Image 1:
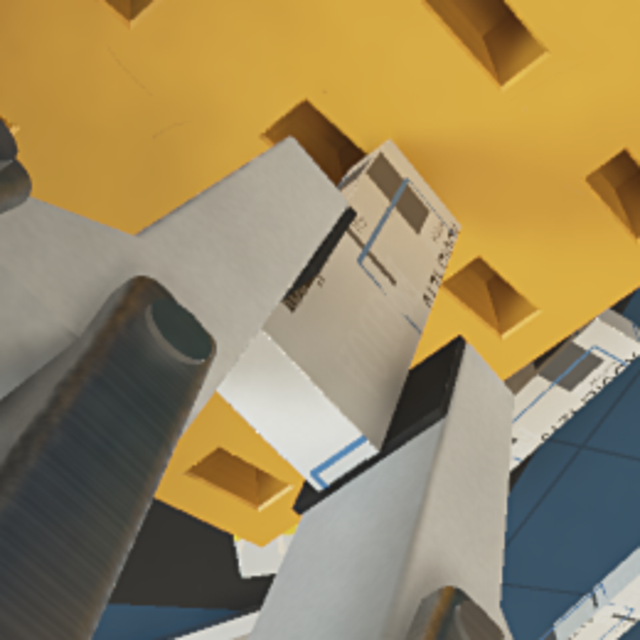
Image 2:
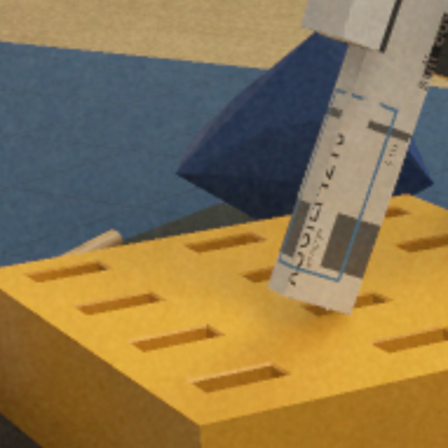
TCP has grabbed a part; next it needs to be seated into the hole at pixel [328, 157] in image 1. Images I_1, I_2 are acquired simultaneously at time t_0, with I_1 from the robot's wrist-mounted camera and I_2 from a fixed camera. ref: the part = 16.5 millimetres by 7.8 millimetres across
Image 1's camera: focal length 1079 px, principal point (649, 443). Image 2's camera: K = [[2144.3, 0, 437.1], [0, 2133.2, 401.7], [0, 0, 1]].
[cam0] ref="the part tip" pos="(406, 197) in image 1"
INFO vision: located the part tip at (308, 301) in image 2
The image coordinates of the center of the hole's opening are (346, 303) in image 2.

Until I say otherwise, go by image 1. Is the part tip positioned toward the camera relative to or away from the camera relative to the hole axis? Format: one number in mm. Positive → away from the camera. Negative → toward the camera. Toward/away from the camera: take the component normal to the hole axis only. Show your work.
Image 1: leading end at (406, 197), hole at (328, 157)
Image 2: leading end at (308, 301), hole at (346, 303)
Let g be the gap along the axis, d the offset away from image 1's camera, and s the offset to the right in image 1
s ≈ 10.1 mm
In image 1 it looks 7.1 mm out along the axis: 0.55 g + 0.84 d - 0.04 s = 7.1
In image 2 it looks 0.7 mm out along the axis: 0.96 g + 0.03 d - 0.29 s = 0.7
Solving: g = 3.6 mm, d = 6.6 mm
=> 6.6
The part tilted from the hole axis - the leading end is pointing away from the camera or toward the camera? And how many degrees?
away, 21 deg
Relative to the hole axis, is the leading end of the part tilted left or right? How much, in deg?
right, 13 deg
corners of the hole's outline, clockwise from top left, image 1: (263, 136), (306, 101), (389, 176), (348, 208)
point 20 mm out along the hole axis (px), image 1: (343, 239)
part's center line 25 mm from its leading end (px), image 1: (378, 250)
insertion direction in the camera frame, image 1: [-0.29, -0.73, 0.62]
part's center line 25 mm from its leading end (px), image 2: (347, 187)
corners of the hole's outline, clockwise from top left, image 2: (301, 305), (372, 291), (390, 300), (319, 315)
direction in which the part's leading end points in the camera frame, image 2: [-0.33, 0.94, 0.11]
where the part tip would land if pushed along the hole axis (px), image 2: (309, 318)
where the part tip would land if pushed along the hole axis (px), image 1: (403, 184)
